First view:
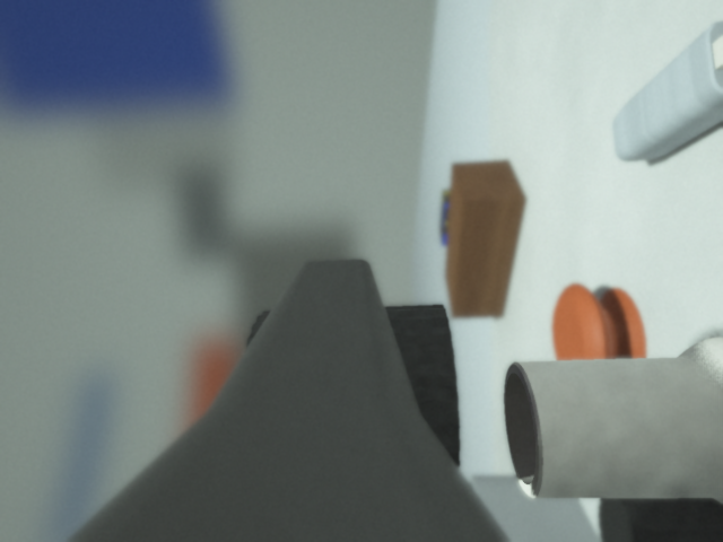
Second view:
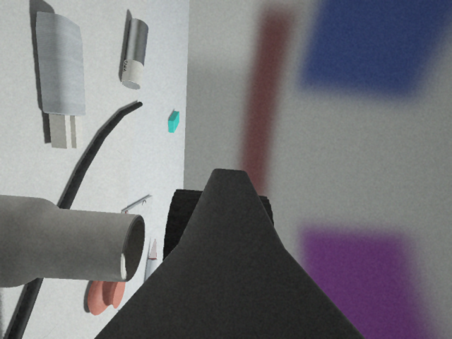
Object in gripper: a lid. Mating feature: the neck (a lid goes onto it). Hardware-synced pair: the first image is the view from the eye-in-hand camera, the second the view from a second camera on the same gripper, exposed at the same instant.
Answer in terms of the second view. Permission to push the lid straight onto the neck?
No. Move the lid 0.0042 m down in the image and 0.0022 m toward the camera. Then push it straight on.
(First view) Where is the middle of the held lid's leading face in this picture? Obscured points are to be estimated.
[447, 390]
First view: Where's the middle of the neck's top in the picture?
[518, 426]
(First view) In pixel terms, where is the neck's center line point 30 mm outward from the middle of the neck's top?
[273, 430]
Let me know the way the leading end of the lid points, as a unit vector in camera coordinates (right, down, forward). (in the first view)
[1.00, -0.04, -0.08]
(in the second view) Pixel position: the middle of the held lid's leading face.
[172, 231]
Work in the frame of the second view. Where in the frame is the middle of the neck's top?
[135, 246]
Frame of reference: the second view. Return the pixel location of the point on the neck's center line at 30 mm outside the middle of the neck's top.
[258, 254]
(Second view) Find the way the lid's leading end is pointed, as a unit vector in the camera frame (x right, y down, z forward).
[-0.99, -0.09, -0.07]
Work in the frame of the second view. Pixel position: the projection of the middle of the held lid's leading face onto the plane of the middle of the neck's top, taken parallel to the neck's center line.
[141, 229]
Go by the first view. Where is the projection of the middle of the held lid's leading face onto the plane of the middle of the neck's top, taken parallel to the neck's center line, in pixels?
[511, 389]
